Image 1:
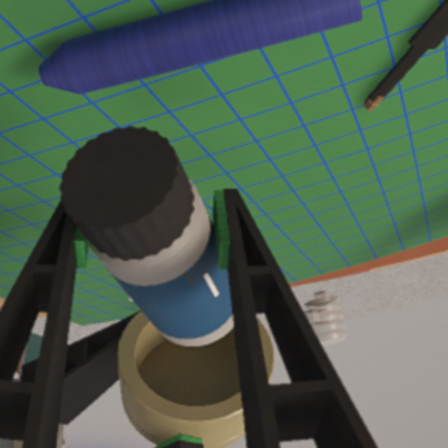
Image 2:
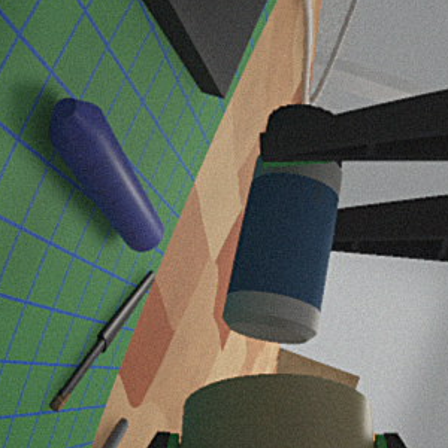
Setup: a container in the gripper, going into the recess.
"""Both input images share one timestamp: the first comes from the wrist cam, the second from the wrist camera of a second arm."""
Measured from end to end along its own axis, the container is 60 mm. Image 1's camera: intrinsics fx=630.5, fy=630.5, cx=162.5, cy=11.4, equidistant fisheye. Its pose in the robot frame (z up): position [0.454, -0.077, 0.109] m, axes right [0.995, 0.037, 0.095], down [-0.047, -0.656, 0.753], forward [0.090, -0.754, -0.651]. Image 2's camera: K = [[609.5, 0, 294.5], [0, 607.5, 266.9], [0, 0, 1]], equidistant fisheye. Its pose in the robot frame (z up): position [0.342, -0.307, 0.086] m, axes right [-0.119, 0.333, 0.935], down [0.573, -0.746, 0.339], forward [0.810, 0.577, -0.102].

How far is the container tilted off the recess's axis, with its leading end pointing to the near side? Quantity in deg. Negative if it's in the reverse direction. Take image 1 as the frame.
-12.0
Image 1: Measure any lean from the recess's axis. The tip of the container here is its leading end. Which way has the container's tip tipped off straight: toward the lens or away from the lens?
Away from the lens, by 12.0°.
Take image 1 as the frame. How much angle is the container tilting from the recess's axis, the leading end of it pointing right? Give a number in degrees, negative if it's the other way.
+15.5
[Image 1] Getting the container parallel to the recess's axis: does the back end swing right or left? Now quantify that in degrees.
right, 15.5°
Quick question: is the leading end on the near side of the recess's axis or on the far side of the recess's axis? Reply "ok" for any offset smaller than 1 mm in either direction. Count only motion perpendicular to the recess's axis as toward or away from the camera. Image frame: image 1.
far side
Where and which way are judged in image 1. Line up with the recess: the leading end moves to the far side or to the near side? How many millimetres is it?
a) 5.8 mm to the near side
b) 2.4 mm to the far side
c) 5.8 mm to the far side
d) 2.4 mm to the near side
d
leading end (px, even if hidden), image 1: (198, 305)
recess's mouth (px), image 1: (196, 353)
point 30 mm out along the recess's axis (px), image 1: (201, 292)
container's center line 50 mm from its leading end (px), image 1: (135, 204)
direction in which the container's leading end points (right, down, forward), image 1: [0.28, 0.74, 0.61]
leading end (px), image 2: (267, 334)
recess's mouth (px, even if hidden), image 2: (277, 412)
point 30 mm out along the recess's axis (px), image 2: (277, 302)
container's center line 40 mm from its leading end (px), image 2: (295, 189)
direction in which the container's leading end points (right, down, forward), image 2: [-0.17, 0.93, -0.31]
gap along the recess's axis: 20.6 mm
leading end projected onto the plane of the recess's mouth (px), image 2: (266, 411)
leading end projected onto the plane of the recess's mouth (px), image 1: (195, 346)
